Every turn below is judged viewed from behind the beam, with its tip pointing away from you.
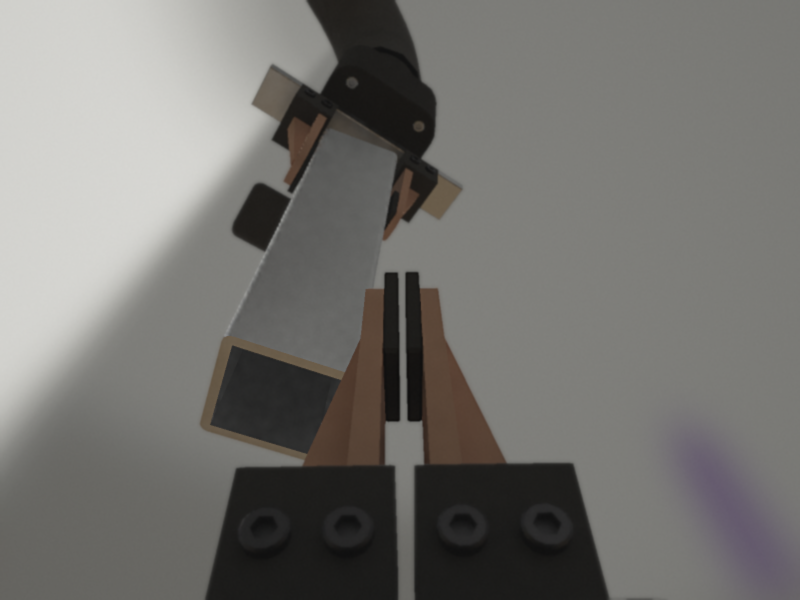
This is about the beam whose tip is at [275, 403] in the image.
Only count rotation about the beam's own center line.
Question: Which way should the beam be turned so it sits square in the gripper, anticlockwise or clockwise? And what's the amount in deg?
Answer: 12.2° anticlockwise
